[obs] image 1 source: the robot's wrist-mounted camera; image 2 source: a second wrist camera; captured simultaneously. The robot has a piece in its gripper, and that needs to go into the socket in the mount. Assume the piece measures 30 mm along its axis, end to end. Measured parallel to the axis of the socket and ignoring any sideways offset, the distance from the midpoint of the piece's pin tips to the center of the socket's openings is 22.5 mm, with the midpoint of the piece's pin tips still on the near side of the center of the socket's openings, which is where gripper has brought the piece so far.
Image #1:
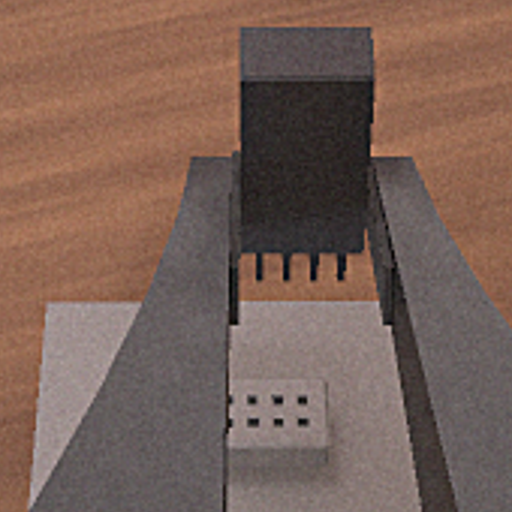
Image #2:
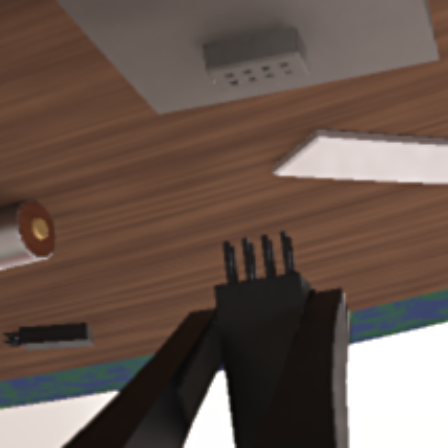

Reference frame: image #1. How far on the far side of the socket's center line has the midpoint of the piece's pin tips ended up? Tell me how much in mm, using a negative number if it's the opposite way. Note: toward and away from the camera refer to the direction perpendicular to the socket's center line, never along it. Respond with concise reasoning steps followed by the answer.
Image #1: tip at [299, 267], socket at [265, 410]
Image #2: tip at [257, 239], socket at [258, 74]
Let g be the gap along the axis, d the offset away from image #1's camera, and s the offset to the right in image #1
s ≈ 3.0 mm
In image #1 it looks 13.0 mm out along the axis: 0.53 g + 0.85 d - 0.01 s = 13.0
In image #2 it looks 21.2 mm out along the axis: 0.91 g + 0.41 d + 0.07 s = 21.2
Solving: g = 22.5 mm, d = 1.3 mm
Answer: 1.3
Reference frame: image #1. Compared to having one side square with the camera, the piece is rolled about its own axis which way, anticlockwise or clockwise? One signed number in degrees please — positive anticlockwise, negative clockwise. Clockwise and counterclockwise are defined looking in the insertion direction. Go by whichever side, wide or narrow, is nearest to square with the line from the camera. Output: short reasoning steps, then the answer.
Across its tip, its midline runs from [255, 267] to [344, 267]
Square to the camera, that would run from [255, 265] to [344, 269]
So it's rolled about 3° anticlockwise
Answer: 3
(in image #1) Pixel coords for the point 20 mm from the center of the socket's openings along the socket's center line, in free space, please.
[267, 294]
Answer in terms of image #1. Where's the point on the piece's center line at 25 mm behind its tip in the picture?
[305, 90]
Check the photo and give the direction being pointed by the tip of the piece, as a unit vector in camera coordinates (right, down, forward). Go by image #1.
[0.00, 0.75, 0.67]
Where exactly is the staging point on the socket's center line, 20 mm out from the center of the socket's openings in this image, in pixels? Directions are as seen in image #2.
[275, 214]
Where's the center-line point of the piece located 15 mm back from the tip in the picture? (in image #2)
[271, 352]
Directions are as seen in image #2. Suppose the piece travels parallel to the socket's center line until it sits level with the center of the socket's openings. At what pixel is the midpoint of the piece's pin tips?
[239, 82]
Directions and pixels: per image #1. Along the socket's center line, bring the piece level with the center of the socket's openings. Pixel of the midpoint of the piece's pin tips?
[295, 399]
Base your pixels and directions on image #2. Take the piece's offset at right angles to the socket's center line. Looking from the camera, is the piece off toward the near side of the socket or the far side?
Far side
